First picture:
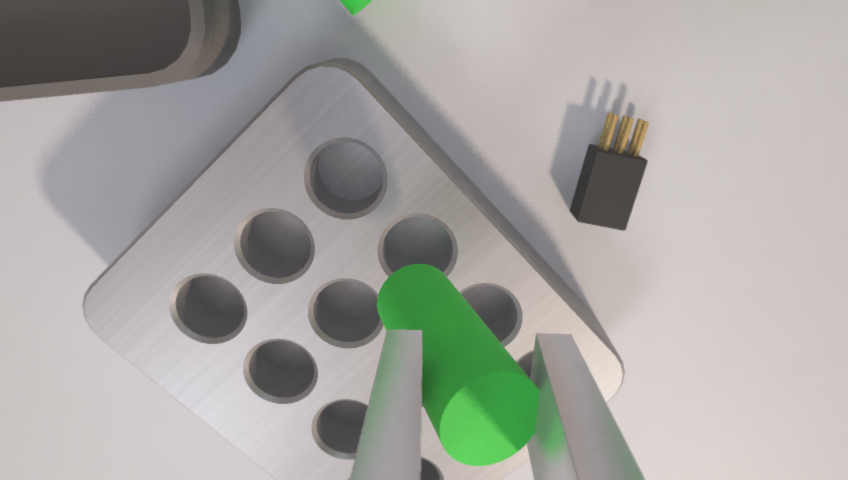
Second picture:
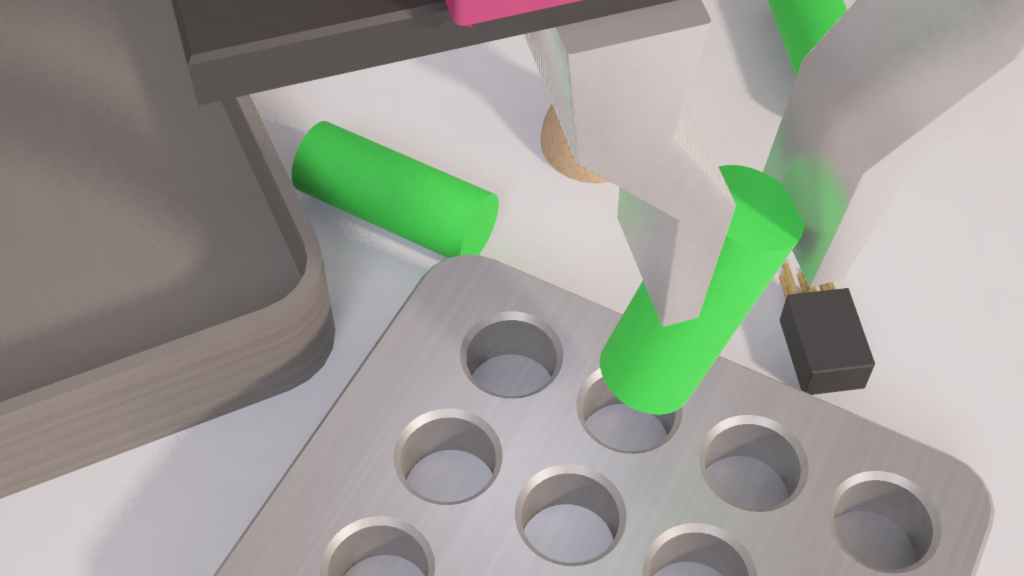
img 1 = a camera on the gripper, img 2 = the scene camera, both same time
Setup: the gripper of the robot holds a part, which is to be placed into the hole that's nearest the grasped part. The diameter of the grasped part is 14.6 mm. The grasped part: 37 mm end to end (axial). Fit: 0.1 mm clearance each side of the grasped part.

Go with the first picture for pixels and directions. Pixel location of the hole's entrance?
(417, 251)
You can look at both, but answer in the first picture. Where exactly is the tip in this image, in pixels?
(415, 300)
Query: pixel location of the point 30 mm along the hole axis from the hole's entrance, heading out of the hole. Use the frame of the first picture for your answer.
(415, 315)
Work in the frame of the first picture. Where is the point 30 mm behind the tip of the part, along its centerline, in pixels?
(472, 389)
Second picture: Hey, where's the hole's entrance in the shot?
(629, 406)
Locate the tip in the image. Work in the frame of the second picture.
(646, 372)
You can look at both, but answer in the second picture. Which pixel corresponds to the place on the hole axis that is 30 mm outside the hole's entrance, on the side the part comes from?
(646, 298)
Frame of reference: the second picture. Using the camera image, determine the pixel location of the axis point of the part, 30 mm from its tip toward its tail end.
(728, 243)
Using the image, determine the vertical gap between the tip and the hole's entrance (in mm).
16.0 mm
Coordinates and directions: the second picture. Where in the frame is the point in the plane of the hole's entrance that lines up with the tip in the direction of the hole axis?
(637, 426)
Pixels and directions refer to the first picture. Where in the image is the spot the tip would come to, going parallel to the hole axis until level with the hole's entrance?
(416, 268)
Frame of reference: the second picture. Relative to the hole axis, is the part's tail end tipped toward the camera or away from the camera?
Away
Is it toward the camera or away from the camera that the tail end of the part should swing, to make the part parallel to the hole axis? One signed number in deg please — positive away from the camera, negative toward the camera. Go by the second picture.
-7
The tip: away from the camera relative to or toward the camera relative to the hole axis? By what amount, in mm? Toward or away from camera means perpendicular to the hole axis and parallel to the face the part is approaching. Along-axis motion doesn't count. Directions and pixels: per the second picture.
Toward, 3.3 mm
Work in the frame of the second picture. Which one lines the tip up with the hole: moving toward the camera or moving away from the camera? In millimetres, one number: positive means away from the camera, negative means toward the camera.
+3.3
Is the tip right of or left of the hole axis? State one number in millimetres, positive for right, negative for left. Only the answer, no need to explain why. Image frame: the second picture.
+1.6
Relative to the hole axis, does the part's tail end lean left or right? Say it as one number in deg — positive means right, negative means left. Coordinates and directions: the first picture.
+17
